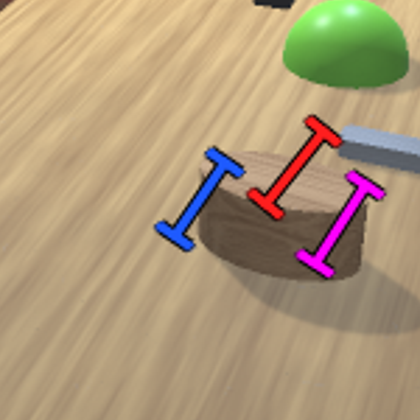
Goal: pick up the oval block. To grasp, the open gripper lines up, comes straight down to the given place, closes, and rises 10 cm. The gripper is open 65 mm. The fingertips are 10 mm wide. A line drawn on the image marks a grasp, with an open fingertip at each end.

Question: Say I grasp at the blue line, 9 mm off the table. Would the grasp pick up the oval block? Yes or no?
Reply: No
